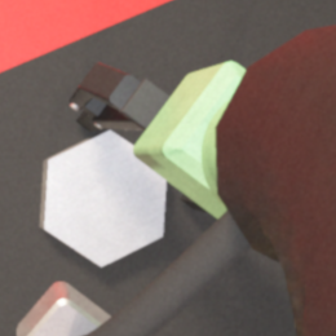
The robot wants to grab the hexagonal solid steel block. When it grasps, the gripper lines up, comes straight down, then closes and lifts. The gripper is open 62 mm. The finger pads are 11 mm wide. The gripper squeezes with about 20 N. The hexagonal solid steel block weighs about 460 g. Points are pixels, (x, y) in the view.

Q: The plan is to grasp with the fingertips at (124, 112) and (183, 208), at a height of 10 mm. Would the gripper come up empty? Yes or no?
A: Yes
